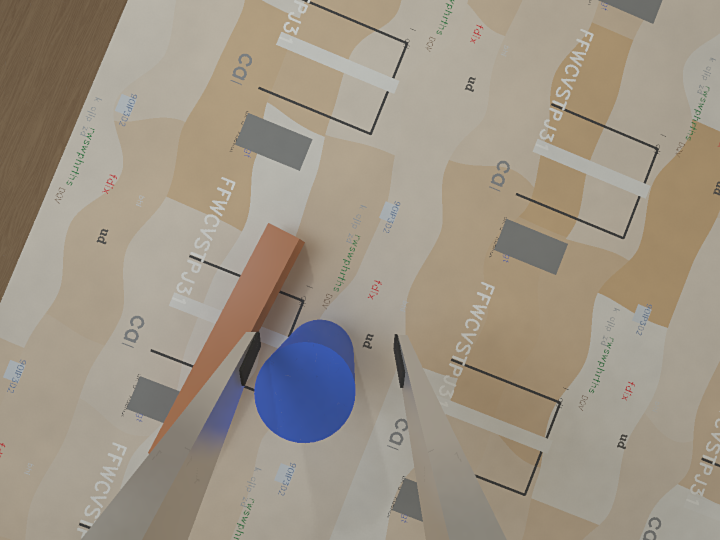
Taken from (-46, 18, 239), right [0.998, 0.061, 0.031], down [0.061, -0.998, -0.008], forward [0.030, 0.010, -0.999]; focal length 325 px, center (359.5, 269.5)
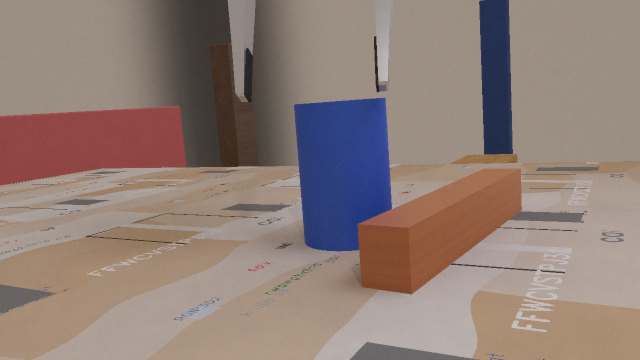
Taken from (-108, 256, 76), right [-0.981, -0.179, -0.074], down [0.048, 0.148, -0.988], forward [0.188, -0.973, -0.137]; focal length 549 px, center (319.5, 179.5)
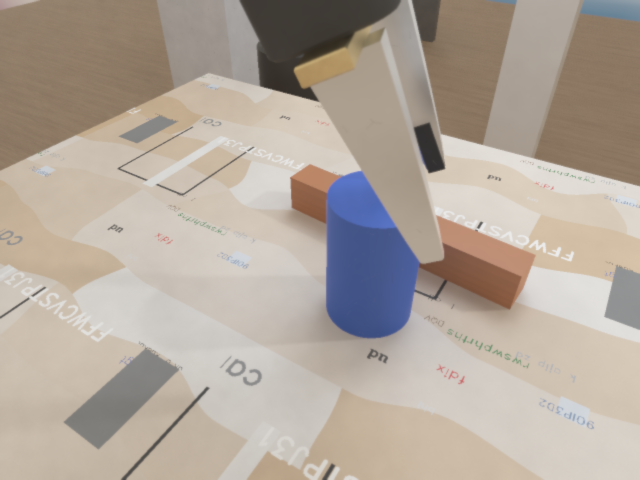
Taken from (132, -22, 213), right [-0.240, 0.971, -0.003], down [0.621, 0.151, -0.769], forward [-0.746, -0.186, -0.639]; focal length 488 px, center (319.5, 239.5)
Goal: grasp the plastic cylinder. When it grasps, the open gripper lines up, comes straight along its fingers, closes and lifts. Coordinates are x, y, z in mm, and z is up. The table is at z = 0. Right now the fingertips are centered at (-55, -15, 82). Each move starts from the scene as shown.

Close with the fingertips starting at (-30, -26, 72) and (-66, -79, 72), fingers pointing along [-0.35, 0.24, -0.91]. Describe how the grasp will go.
It slips out as the fingers close.

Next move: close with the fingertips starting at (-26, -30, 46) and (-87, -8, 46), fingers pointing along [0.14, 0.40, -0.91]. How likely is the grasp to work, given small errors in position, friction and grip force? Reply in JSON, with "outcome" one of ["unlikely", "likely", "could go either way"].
{"outcome": "likely"}

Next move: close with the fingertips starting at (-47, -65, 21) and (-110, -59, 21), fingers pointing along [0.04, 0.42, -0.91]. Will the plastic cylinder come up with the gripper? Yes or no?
No

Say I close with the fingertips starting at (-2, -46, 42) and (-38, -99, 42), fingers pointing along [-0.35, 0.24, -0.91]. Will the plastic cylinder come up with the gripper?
No.

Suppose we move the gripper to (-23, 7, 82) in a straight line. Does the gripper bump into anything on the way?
No

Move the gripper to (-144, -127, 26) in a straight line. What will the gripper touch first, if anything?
The plastic cylinder
